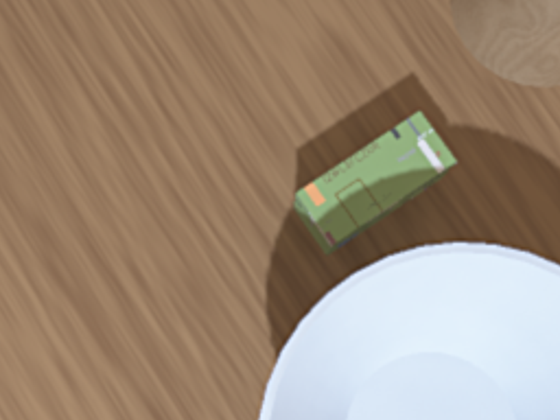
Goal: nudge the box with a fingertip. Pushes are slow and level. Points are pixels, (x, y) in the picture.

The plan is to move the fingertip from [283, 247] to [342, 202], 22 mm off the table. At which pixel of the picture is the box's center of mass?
[371, 185]

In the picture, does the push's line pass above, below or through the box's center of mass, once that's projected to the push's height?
Through it

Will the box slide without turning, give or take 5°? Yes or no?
Yes
